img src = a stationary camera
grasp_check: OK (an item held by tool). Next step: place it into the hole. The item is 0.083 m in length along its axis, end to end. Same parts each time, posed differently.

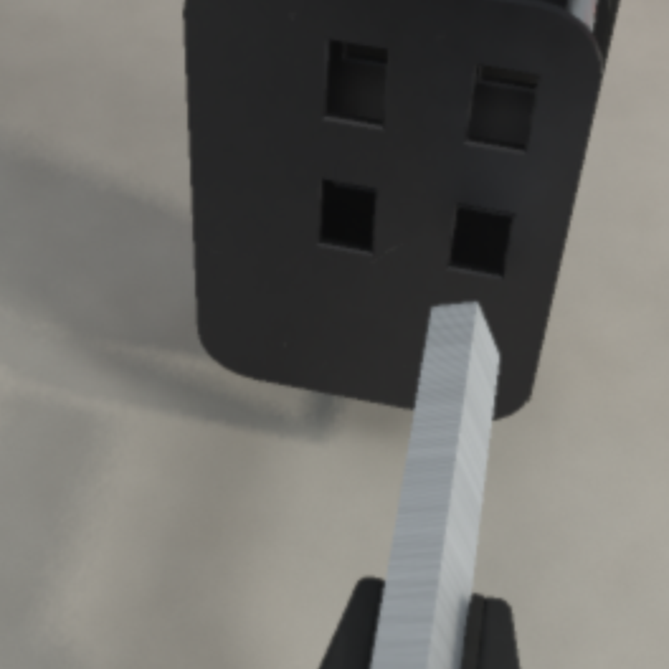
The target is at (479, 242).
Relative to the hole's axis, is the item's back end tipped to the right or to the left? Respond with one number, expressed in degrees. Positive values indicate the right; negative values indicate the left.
2
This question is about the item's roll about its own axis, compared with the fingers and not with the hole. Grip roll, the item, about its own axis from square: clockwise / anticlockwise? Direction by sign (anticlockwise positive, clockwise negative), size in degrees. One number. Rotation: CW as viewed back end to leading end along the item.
22
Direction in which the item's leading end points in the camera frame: [0.15, -0.70, 0.70]

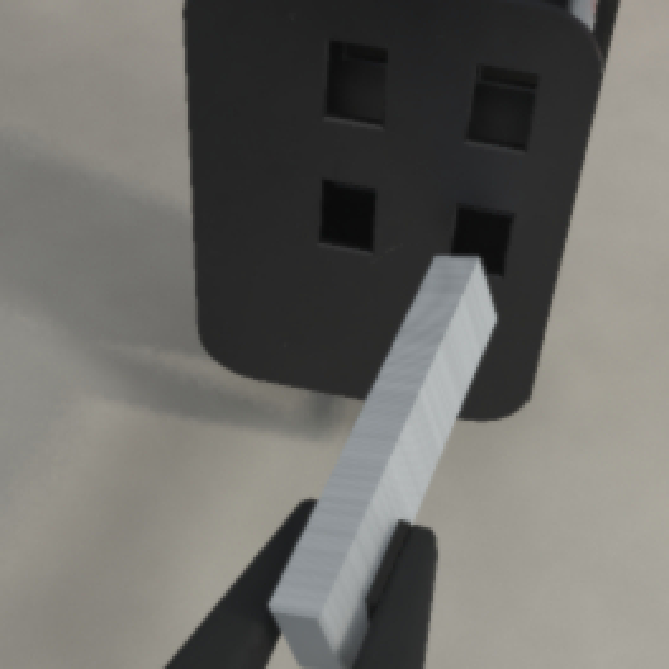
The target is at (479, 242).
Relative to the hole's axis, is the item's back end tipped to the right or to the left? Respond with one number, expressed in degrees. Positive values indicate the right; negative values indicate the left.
-9
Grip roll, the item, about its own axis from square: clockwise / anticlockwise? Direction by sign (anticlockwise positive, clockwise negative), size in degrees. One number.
11
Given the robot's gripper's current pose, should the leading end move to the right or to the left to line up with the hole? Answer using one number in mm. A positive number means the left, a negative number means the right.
-0.7
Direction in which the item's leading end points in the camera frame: [0.34, -0.64, 0.69]

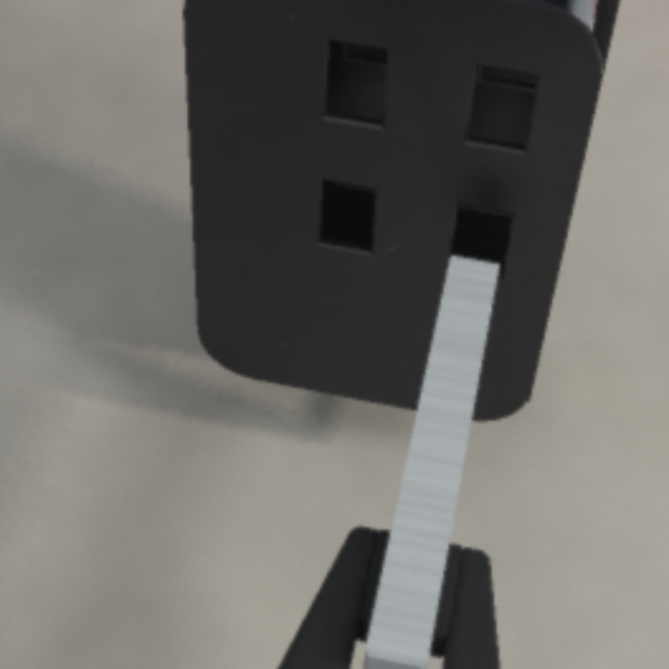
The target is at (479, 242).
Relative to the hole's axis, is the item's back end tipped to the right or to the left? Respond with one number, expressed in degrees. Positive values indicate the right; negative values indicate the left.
0
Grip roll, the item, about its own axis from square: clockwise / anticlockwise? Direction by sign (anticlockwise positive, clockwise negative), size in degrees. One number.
0
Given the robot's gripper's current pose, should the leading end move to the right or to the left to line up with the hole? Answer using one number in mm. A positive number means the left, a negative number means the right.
0.0
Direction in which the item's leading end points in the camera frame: [0.19, -0.68, 0.71]

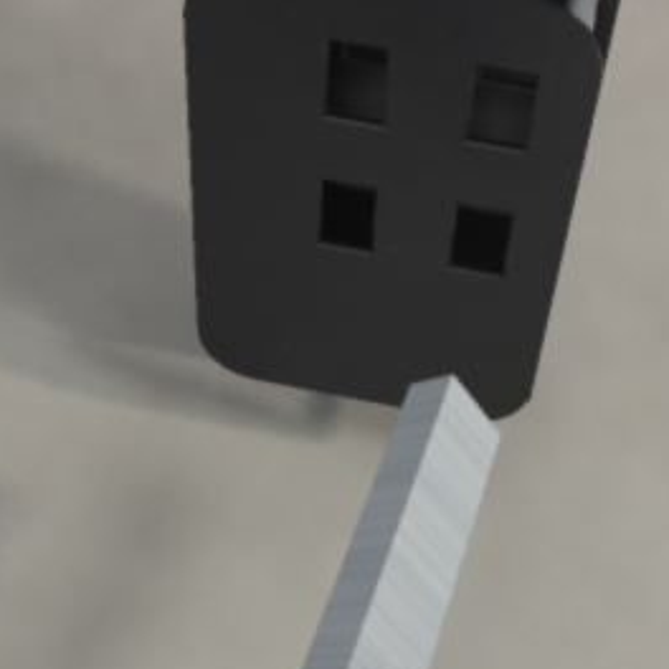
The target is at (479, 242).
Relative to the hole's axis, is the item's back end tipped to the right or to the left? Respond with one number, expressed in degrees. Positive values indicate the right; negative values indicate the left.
-6
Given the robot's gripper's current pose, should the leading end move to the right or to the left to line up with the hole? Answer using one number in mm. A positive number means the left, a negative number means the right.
1.7
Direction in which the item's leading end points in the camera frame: [0.30, -0.65, 0.70]

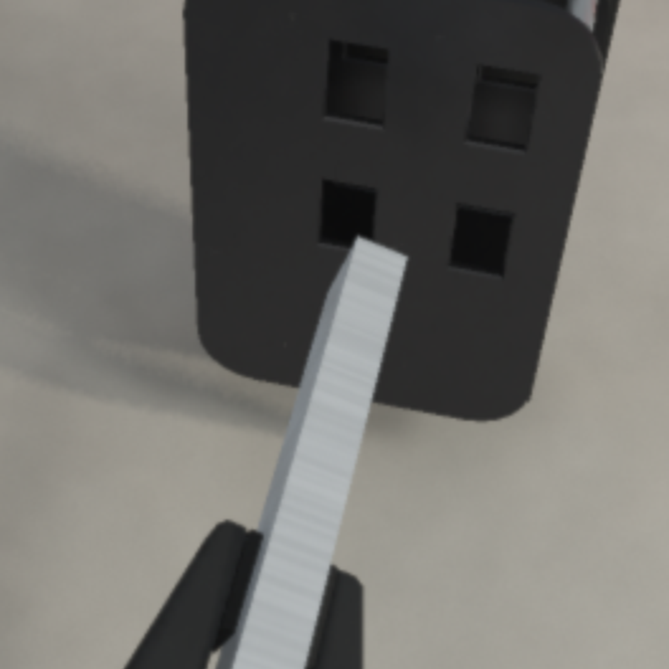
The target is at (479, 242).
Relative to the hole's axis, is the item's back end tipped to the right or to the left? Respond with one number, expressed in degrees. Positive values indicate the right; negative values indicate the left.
0
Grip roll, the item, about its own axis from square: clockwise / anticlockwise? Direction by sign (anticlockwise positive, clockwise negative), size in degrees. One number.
6
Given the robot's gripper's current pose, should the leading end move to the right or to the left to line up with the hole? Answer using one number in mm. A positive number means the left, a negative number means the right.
-19.0
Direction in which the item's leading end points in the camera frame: [0.19, -0.68, 0.71]

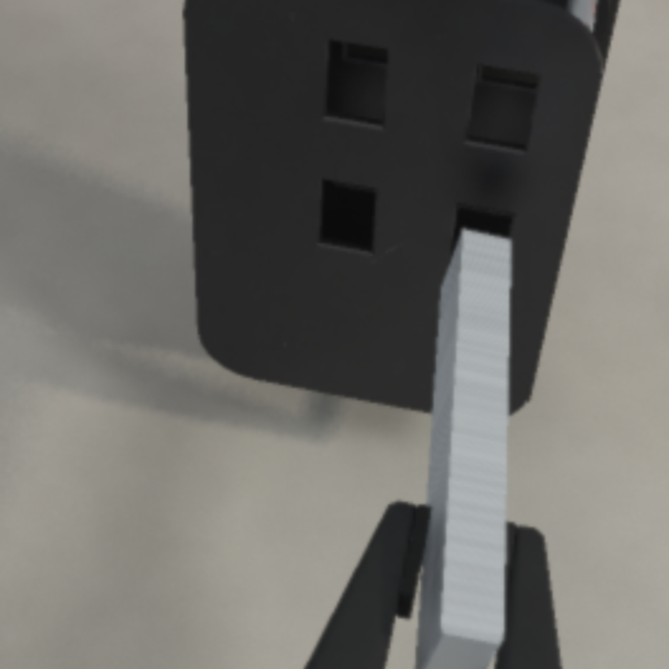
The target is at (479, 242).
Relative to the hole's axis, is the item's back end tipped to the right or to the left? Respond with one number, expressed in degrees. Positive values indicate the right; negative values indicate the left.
6
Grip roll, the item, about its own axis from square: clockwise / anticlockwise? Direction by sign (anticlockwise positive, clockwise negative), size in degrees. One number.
-9
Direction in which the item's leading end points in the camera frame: [0.08, -0.68, 0.73]

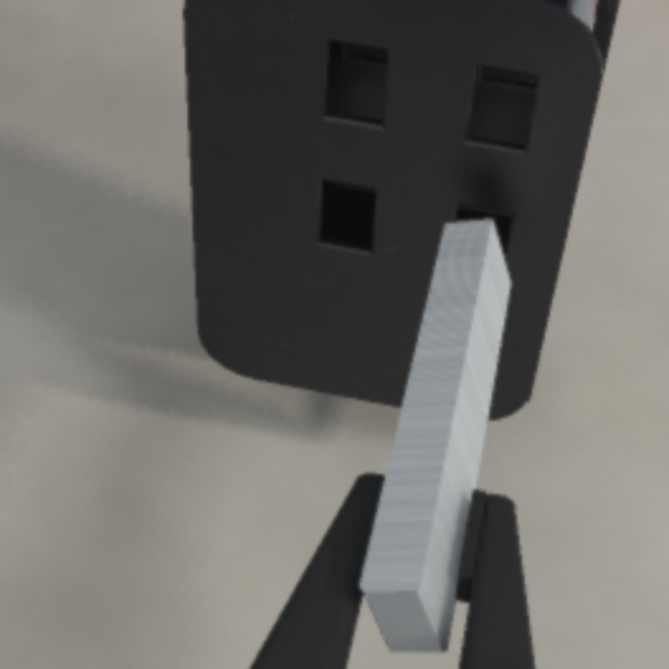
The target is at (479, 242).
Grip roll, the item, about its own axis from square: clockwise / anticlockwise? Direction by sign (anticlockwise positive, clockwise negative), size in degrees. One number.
18
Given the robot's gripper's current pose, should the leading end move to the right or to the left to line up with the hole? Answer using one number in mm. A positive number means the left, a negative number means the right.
0.2
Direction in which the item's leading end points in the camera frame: [0.19, -0.63, 0.75]

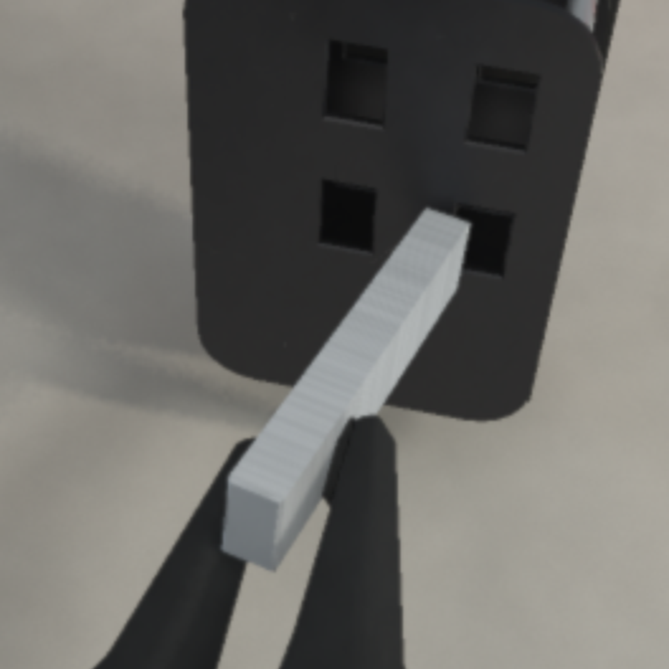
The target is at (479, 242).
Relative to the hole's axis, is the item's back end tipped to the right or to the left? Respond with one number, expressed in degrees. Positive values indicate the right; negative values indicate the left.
-13
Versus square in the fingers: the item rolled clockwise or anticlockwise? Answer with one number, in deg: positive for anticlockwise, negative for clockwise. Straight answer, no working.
-33
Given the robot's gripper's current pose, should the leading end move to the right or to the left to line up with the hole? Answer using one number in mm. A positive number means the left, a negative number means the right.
-6.9
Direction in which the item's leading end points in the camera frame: [0.38, -0.49, 0.78]
